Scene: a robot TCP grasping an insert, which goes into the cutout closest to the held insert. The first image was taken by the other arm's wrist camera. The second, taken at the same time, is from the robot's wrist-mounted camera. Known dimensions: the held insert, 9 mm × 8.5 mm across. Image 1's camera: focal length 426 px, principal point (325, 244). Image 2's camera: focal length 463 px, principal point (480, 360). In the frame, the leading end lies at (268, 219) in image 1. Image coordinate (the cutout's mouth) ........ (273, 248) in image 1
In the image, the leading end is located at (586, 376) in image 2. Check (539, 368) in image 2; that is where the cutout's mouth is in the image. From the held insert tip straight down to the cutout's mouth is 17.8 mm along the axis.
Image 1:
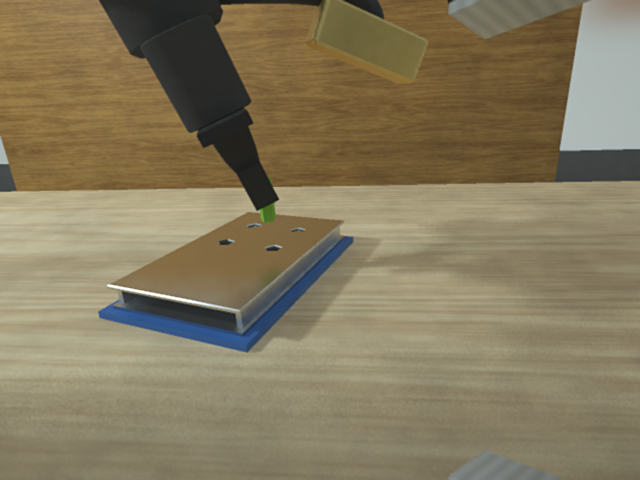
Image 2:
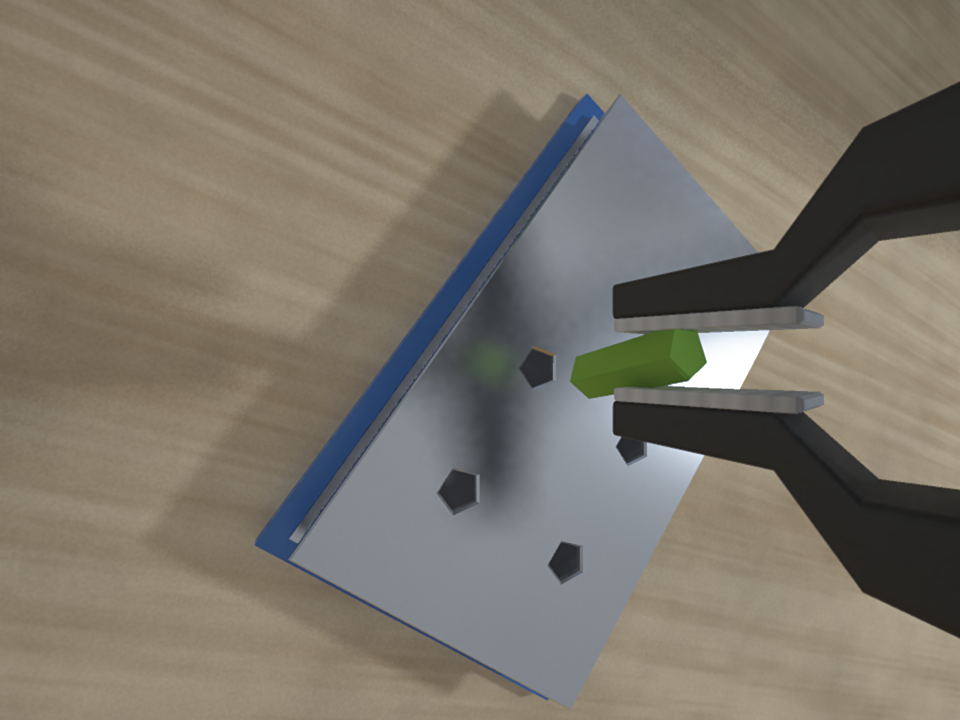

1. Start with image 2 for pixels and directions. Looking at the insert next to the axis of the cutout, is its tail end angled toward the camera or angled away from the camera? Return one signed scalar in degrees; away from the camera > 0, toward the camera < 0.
2
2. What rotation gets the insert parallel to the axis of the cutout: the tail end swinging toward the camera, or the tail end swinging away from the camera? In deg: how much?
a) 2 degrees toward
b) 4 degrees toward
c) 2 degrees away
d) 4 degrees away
a
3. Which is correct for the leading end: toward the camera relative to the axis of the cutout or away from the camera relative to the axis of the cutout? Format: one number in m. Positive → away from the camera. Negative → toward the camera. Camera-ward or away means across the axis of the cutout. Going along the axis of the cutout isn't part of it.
0.0011
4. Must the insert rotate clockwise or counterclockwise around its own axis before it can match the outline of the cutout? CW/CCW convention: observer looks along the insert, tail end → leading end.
clockwise
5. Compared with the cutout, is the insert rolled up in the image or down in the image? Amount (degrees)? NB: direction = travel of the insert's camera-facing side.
14 degrees down
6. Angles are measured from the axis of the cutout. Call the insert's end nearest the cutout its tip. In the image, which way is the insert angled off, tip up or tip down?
Tip down
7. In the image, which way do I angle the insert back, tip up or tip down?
Tip up
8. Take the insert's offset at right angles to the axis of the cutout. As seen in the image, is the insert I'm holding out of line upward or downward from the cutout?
downward
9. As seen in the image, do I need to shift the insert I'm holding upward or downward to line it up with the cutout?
upward
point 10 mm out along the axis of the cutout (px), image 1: (271, 232)
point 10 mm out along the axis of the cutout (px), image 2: (561, 369)
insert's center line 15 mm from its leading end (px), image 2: (637, 363)
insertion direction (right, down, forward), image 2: [-0.37, 0.00, 0.93]
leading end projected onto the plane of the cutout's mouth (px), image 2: (543, 373)
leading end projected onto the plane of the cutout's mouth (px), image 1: (271, 247)
